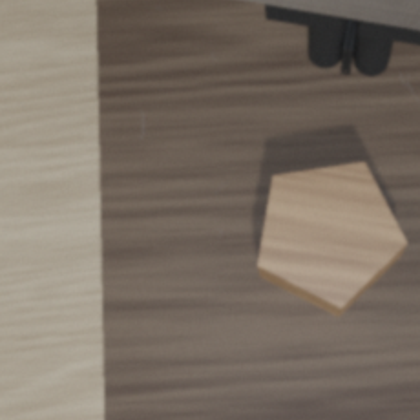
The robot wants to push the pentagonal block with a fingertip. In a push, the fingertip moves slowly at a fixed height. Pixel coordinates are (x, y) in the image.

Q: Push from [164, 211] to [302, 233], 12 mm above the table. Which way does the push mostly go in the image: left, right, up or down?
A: right

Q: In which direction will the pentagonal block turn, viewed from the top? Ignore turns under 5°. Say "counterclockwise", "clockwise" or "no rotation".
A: no rotation
